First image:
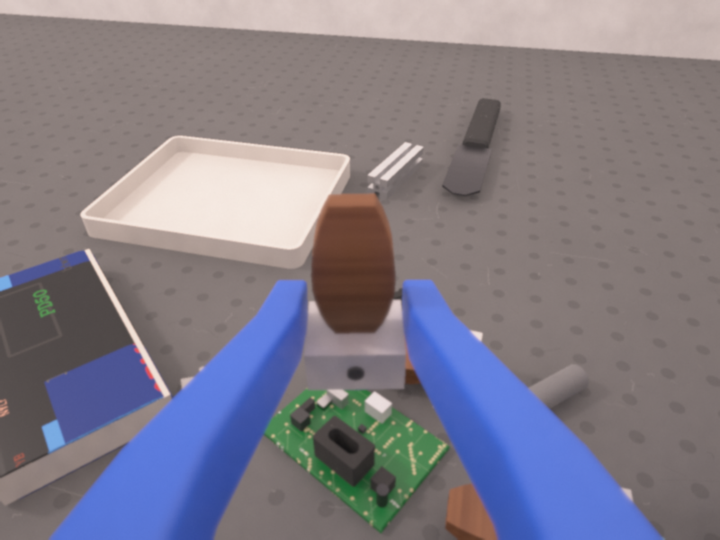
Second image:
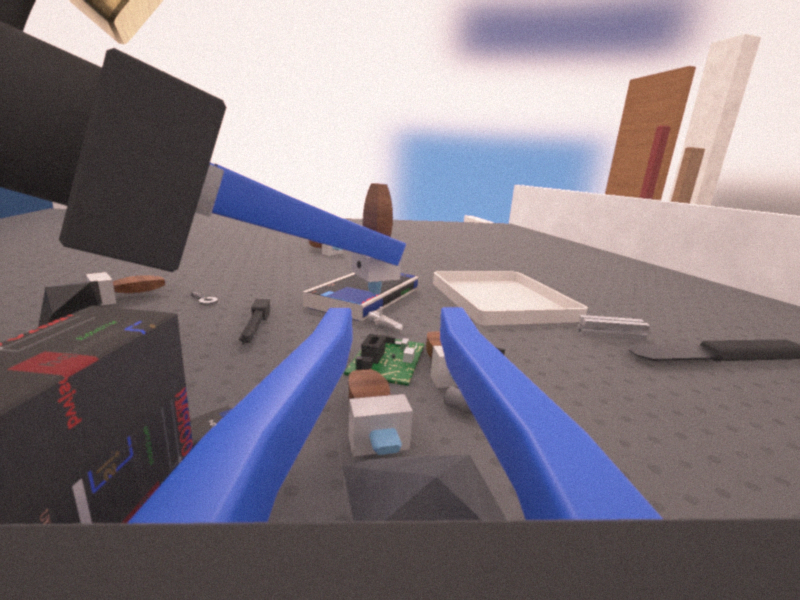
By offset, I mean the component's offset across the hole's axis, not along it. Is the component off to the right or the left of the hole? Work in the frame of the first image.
It's off to the right.
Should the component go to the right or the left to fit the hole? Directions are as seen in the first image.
It should go to the left.
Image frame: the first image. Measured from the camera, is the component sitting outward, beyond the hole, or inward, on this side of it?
Inward
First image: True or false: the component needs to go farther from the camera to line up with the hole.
True
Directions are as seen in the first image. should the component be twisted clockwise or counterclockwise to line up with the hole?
clockwise
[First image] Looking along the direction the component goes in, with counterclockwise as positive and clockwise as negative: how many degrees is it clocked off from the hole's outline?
41.0°
